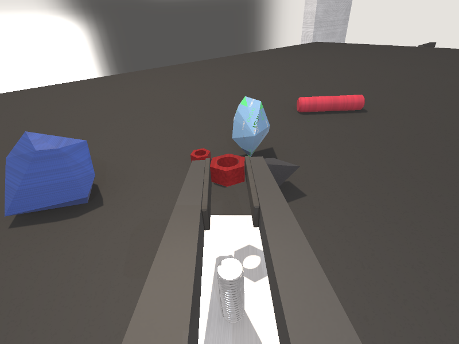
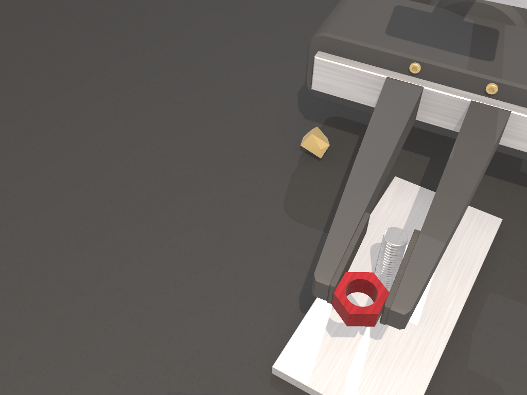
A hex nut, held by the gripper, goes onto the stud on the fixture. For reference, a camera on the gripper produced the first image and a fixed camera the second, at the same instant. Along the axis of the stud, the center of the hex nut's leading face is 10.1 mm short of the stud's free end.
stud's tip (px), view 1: (230, 268)
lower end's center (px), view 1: (228, 177)
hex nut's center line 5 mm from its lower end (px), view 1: (228, 168)
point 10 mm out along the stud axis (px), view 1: (228, 250)
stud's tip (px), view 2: (396, 235)
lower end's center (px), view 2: (358, 305)
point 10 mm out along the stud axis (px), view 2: (400, 219)
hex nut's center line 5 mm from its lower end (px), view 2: (360, 298)
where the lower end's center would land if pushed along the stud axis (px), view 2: (355, 321)
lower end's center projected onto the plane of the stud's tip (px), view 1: (229, 193)

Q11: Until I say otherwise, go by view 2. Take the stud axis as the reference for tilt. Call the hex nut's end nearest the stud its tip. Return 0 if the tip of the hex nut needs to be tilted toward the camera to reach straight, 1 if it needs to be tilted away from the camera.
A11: 0

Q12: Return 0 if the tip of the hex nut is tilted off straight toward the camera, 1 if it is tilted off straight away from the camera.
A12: 1

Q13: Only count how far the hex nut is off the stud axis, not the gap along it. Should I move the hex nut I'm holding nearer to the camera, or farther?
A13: I should move it farther.

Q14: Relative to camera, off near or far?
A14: Near
